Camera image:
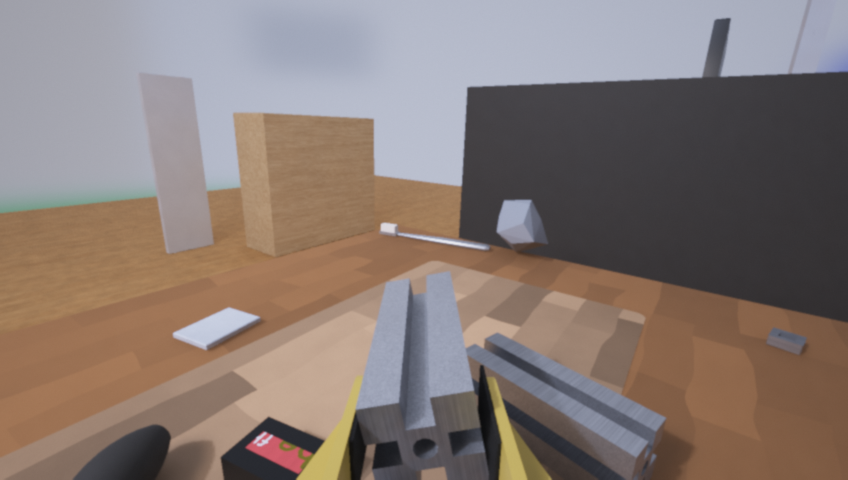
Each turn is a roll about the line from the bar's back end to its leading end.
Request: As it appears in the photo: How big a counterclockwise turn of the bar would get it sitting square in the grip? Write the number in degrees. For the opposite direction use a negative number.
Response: -11
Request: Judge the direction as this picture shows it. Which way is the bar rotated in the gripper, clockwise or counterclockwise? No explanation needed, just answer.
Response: counterclockwise
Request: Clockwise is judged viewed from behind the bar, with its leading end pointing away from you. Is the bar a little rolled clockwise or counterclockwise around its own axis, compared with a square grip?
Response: counterclockwise
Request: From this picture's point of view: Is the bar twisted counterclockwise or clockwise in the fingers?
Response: counterclockwise
